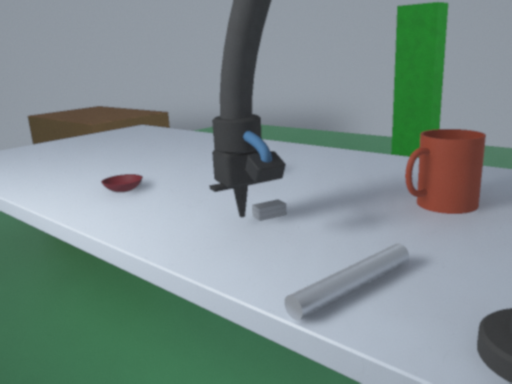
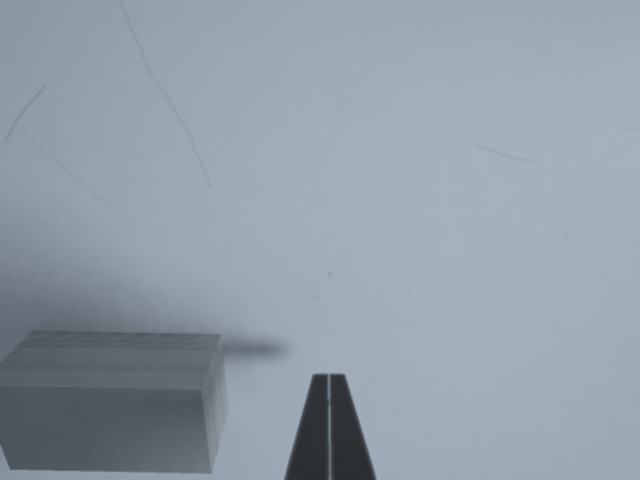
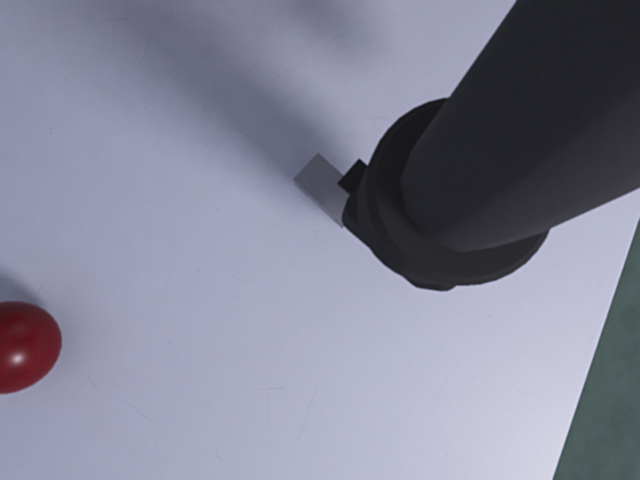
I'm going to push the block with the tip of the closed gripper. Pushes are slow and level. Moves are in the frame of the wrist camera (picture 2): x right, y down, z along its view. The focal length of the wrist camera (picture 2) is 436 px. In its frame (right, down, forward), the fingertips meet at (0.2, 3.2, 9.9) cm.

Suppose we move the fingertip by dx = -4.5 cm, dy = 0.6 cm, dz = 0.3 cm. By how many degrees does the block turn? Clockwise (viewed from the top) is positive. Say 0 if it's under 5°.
0

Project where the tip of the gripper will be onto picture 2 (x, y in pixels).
(137, 402)

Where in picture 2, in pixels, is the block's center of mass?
(119, 399)

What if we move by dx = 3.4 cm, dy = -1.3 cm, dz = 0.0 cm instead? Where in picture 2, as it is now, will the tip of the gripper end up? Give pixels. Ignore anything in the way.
(478, 323)

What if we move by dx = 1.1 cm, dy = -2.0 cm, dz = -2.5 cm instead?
(395, 308)

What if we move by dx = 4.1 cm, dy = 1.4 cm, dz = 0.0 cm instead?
(508, 443)

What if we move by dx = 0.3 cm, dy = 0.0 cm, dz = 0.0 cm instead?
(340, 380)

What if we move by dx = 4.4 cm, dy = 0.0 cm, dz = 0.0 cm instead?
(522, 380)
